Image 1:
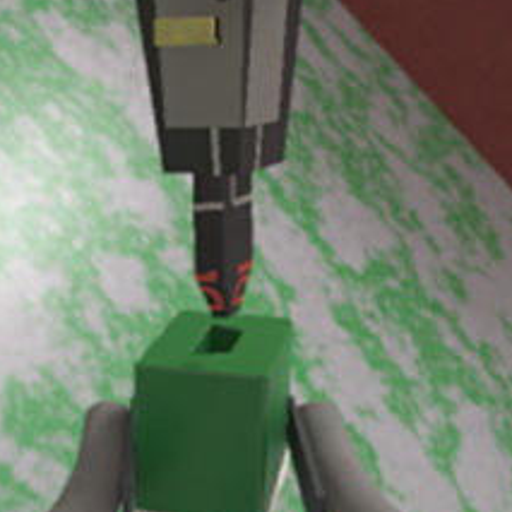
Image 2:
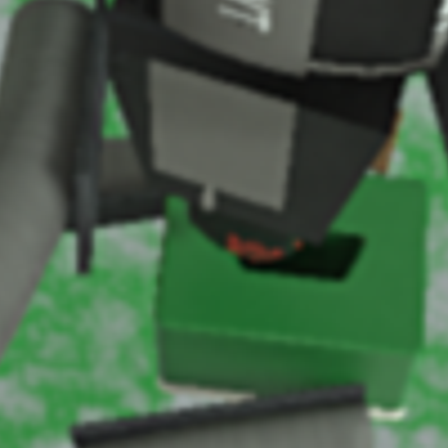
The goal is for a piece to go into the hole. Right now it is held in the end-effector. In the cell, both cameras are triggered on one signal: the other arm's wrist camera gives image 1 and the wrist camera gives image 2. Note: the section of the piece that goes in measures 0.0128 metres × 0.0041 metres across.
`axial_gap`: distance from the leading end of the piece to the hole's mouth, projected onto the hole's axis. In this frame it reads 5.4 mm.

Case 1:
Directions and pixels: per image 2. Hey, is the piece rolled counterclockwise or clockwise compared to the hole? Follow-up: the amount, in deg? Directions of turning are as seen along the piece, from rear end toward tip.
Clockwise, 12°

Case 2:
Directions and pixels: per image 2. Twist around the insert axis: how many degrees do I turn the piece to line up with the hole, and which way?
12°, counterclockwise

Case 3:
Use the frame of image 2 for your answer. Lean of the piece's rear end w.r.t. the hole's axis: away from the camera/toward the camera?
Away

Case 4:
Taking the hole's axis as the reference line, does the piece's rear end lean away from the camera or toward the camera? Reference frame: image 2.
Away

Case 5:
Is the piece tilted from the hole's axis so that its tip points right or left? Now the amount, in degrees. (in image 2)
Left, 1°

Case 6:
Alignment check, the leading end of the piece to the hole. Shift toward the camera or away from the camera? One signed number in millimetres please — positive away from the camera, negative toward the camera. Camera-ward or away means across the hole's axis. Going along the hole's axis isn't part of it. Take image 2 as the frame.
+2.1

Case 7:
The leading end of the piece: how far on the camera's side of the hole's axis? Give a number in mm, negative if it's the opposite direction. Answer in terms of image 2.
+2.1
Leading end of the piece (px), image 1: (227, 314)
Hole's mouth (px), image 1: (218, 339)
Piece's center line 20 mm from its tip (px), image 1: (225, 165)
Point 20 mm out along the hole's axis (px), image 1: (222, 199)
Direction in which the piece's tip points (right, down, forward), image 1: [0.03, 0.98, 0.20]
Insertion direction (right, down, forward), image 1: [-0.01, 0.97, 0.24]
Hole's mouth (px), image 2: (294, 250)
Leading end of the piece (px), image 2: (240, 246)
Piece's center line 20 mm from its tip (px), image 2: (250, 161)
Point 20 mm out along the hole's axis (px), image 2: (302, 176)
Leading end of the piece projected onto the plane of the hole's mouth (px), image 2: (239, 265)
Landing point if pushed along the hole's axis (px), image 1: (226, 352)
